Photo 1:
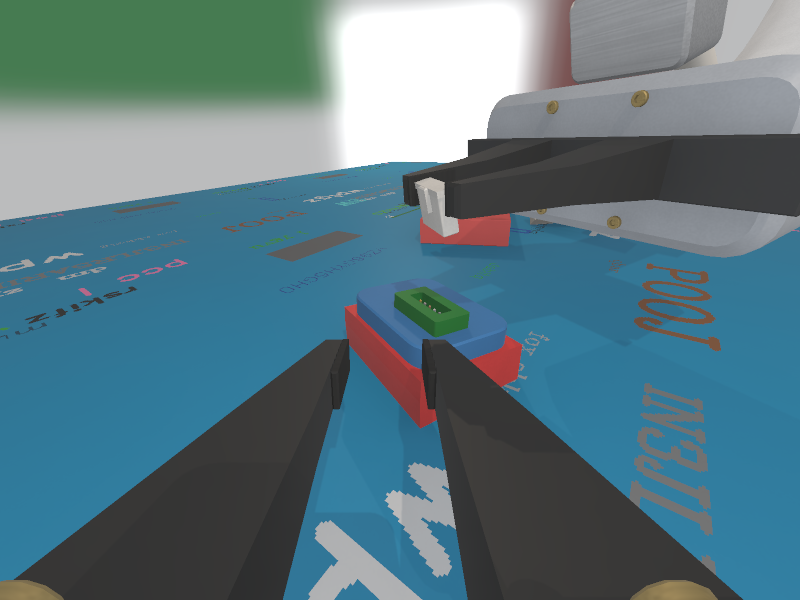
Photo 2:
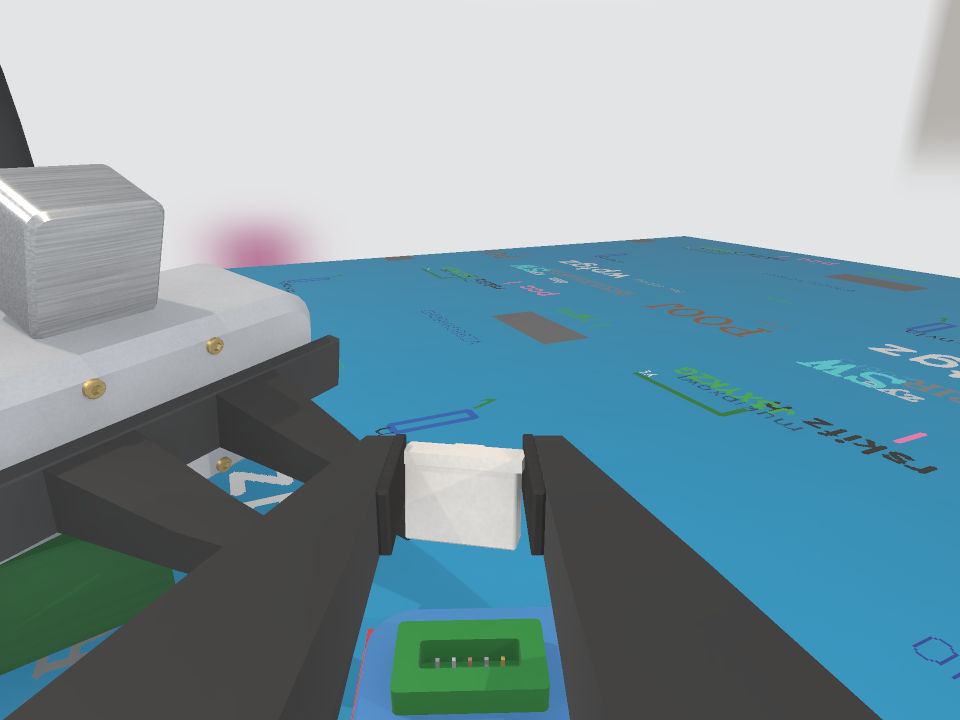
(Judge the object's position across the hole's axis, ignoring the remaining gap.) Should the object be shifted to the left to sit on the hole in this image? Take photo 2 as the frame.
No

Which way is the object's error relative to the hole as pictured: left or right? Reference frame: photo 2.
Left

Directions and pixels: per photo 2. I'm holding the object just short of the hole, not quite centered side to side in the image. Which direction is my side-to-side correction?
Rightward.

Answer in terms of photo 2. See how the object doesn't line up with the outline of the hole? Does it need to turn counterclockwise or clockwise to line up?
counterclockwise

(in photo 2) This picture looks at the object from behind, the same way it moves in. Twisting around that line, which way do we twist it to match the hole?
Counterclockwise.

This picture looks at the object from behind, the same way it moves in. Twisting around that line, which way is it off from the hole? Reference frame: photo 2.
Clockwise.

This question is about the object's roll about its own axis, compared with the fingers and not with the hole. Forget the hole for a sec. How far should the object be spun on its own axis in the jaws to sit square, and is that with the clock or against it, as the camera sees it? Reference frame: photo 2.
13 degrees against the clock

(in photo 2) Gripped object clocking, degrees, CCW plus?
-13°

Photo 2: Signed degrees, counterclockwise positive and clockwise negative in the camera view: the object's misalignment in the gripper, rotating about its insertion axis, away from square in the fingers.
-13°

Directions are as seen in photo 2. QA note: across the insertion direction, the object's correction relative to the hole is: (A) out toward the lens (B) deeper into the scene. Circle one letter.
B

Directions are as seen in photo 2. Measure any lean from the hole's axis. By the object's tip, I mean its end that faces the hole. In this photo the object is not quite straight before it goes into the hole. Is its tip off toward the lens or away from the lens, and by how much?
Toward the lens, 16°

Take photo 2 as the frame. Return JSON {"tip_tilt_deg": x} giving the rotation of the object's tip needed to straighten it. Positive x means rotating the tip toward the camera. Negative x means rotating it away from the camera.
{"tip_tilt_deg": -16}
